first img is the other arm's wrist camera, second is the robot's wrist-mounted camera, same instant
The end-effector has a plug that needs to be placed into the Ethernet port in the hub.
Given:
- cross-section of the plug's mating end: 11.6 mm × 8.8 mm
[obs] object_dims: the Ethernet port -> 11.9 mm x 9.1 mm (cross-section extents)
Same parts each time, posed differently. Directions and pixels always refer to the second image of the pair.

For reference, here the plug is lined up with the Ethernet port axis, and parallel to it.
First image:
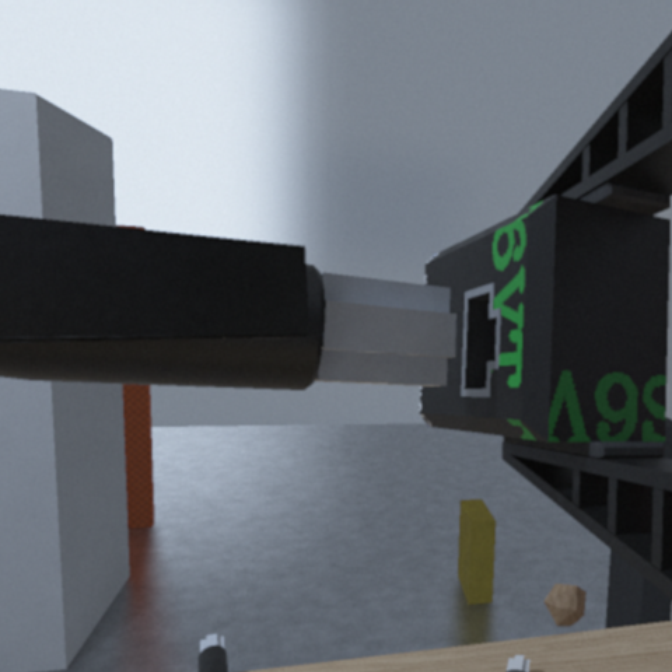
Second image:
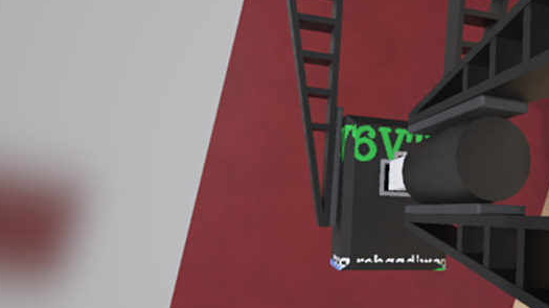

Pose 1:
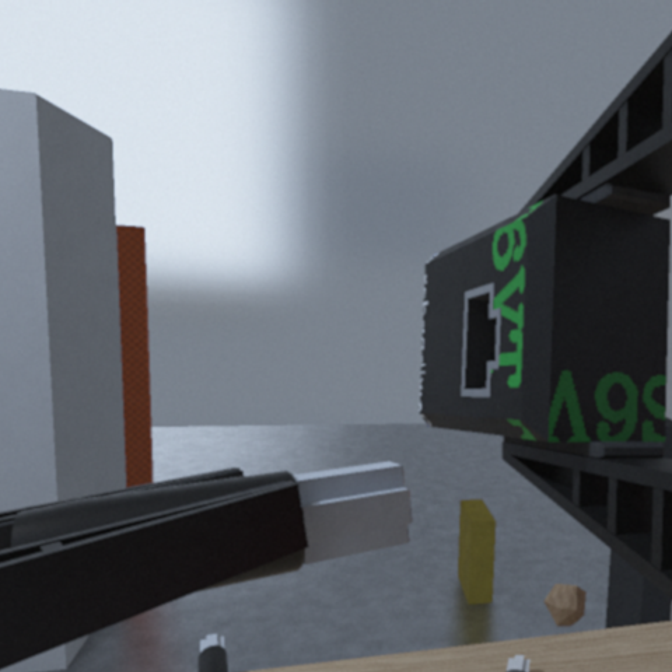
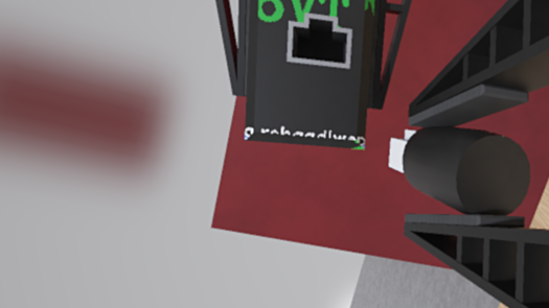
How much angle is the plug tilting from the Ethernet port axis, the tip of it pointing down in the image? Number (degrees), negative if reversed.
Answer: -1
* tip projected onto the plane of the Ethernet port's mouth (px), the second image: [412, 153]

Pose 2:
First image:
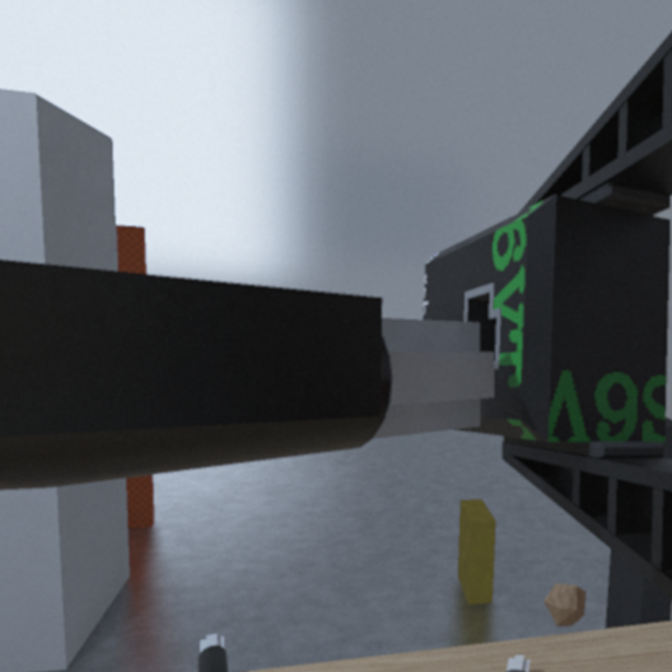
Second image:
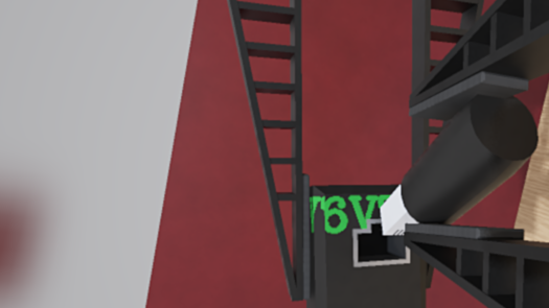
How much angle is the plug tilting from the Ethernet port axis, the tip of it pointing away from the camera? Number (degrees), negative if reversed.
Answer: -1
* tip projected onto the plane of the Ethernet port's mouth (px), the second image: [399, 221]

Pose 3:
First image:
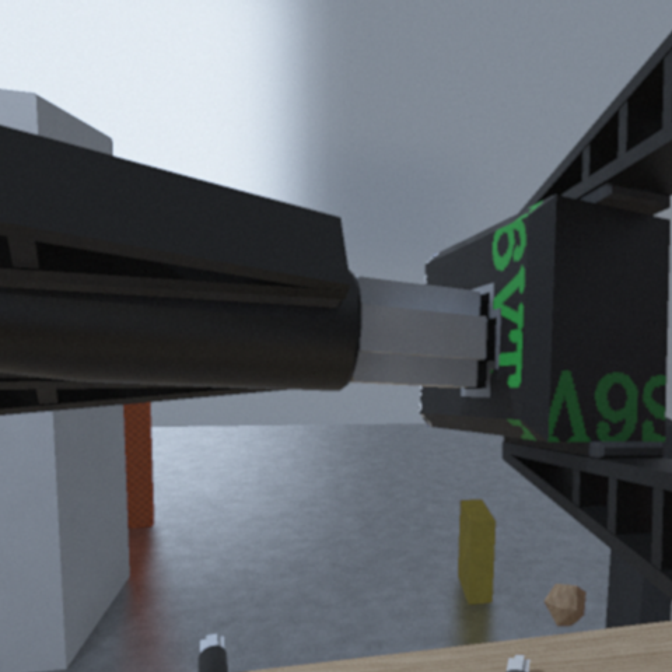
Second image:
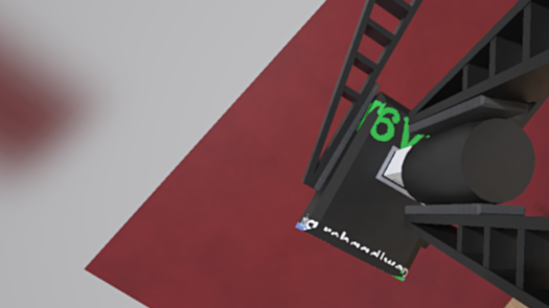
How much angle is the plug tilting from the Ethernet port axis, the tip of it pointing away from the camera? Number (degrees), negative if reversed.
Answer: 0
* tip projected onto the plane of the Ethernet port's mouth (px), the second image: [409, 175]

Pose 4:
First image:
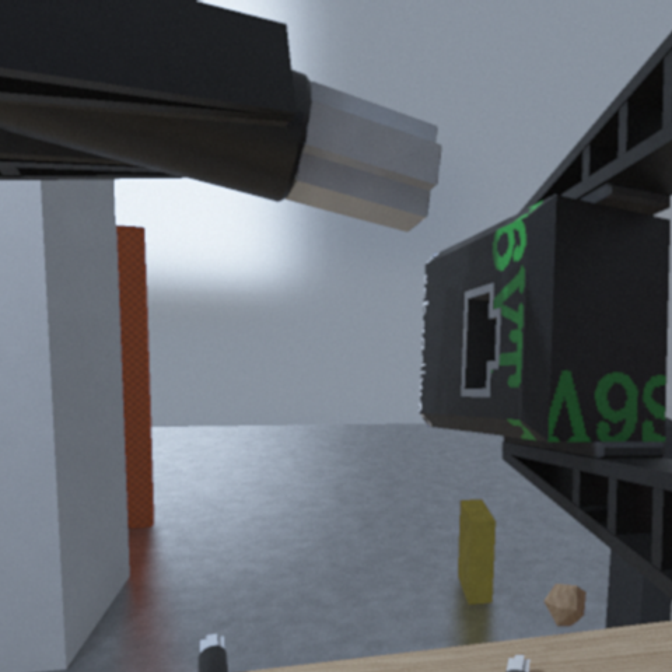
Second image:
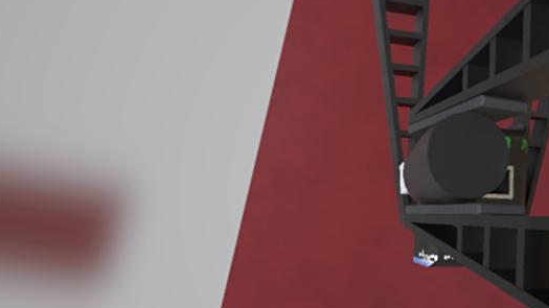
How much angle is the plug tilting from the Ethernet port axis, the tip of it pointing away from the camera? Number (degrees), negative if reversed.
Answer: 5
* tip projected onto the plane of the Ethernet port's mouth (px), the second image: [417, 181]
